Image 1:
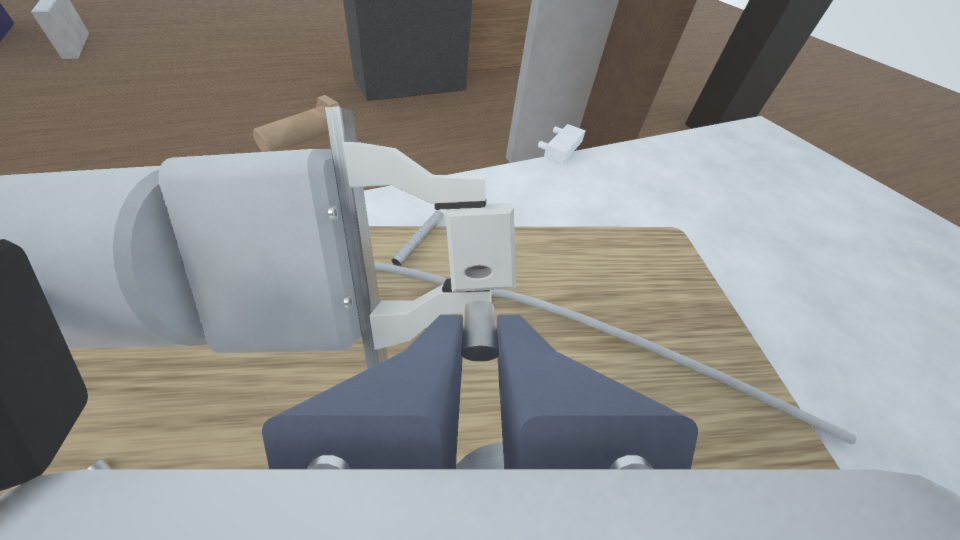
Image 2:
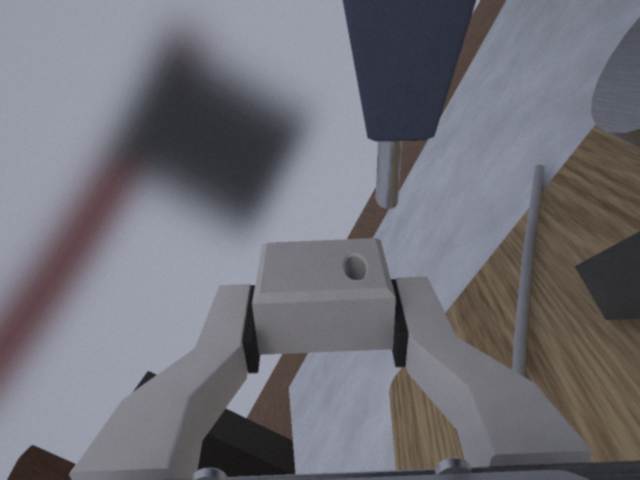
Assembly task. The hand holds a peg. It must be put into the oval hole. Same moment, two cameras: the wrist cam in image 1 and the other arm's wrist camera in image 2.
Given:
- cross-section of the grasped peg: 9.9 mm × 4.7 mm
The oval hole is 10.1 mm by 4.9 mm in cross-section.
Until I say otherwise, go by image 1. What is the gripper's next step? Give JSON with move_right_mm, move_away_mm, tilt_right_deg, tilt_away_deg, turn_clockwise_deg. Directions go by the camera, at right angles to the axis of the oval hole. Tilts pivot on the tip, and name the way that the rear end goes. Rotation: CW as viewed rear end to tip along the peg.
{"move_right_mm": -0.4, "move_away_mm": -6.6, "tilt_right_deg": -1, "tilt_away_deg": -1, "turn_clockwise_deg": -3}
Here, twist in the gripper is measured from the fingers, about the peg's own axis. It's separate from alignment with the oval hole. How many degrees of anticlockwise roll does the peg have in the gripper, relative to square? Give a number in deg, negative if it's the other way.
0
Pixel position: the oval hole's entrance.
[478, 272]
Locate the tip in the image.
[479, 306]
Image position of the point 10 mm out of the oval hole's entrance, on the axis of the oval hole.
[478, 281]
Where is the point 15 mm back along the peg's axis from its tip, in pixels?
[479, 327]
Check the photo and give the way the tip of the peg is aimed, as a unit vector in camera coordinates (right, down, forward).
[-0.01, -0.31, 0.95]
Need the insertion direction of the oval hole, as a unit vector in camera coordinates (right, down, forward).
[0.00, -0.30, 0.95]
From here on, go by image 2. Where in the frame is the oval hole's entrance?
[355, 266]
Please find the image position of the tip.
[386, 198]
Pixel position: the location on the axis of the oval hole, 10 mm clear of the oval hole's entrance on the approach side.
[355, 227]
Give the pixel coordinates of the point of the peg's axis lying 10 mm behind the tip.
[389, 152]
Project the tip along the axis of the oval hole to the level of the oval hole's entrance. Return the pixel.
[384, 264]
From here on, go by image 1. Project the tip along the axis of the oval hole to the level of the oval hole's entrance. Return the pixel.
[479, 289]
